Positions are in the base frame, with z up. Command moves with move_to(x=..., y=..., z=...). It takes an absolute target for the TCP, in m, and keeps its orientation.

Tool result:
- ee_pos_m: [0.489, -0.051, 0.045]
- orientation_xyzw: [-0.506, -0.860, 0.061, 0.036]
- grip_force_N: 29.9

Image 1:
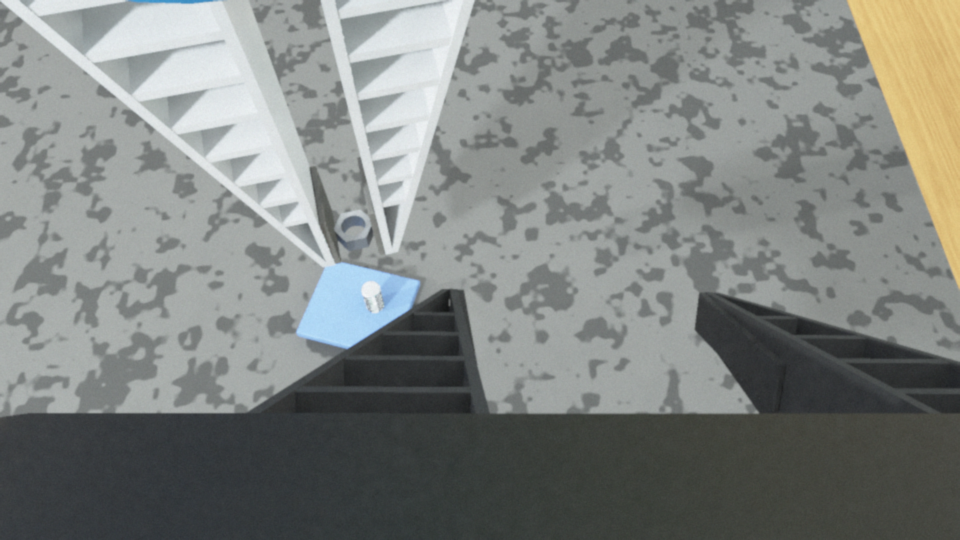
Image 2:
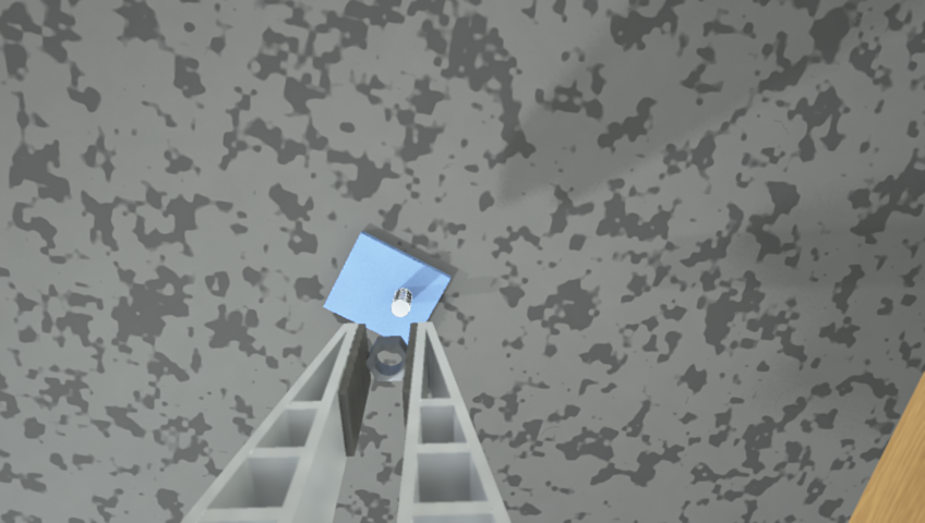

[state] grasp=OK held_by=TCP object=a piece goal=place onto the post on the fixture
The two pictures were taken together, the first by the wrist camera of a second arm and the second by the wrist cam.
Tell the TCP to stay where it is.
move_to(x=0.489, y=-0.051, z=0.045)
